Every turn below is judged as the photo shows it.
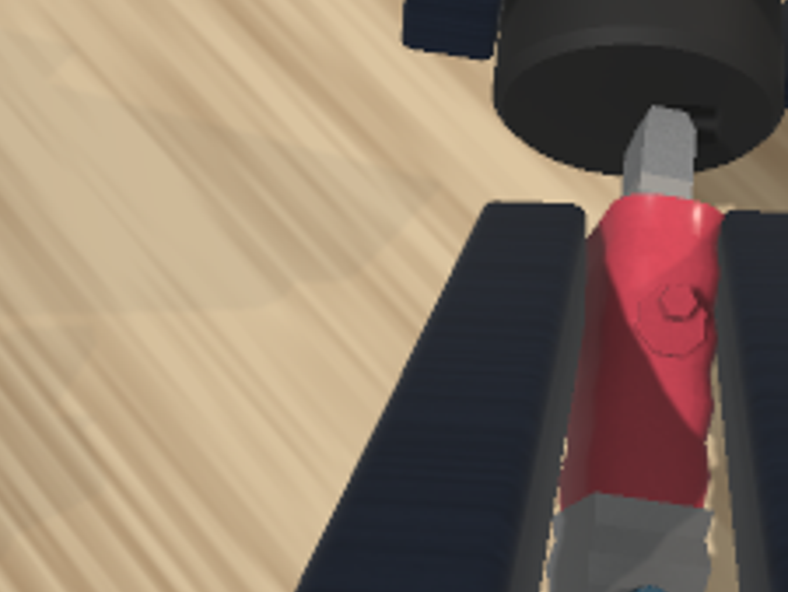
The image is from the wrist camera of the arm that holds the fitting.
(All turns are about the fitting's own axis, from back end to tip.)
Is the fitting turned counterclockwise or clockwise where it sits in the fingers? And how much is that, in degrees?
Clockwise, 15 degrees
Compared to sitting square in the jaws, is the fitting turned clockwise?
Yes
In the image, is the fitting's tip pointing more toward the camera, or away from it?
Away
